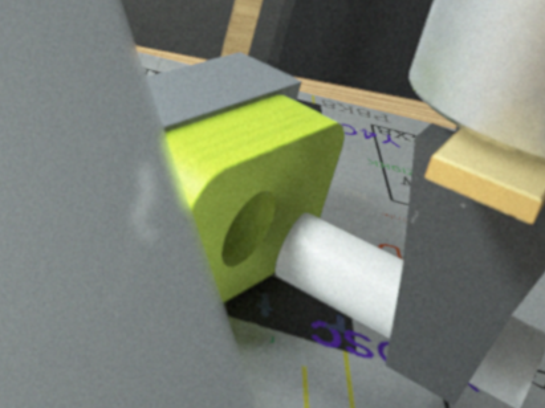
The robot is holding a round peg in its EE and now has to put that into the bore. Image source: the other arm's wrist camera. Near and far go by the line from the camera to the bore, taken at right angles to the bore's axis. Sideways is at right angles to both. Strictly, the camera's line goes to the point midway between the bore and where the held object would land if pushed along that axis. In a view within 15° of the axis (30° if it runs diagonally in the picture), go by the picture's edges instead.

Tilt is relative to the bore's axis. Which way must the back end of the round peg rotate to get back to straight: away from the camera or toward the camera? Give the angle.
Toward the camera, 6°
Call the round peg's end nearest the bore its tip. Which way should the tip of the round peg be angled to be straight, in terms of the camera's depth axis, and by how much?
Away from the camera, 6°
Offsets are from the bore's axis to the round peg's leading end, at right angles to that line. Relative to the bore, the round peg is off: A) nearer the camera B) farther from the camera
B
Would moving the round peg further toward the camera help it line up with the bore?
Yes
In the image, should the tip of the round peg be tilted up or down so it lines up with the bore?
up
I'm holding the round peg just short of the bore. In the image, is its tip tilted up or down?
Down
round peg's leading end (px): [293, 244]
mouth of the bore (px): [249, 228]
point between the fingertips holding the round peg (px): [439, 353]
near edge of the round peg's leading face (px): [285, 239]
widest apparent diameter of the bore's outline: 86 px
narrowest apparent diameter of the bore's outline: 35 px
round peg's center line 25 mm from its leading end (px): [374, 287]
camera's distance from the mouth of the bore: 27.1 cm
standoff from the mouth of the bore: 0.0085 m
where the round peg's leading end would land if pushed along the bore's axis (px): [269, 229]
